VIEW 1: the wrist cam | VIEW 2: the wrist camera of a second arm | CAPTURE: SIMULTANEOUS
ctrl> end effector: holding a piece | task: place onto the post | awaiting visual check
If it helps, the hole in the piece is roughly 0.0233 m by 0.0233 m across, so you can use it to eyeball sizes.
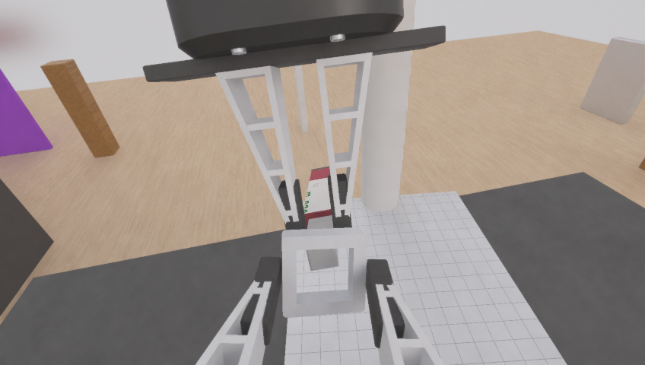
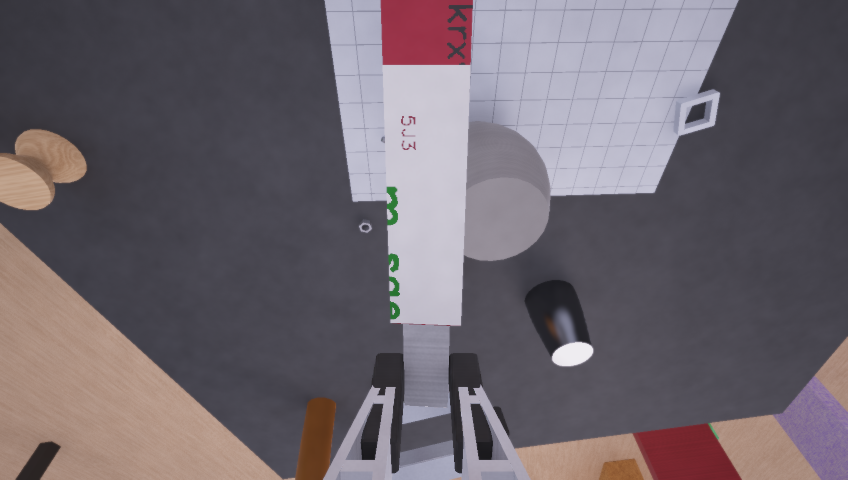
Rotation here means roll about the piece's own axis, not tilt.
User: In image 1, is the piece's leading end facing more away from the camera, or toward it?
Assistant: Away
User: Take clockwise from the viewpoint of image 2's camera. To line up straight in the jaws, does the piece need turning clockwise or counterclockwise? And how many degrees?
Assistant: Counterclockwise, 0.5 deg
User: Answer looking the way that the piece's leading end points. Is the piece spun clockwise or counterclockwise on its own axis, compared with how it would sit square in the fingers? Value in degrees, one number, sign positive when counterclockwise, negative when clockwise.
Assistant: 0.5
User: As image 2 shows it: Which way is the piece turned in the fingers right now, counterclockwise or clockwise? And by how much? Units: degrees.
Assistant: Clockwise, 0.5 deg
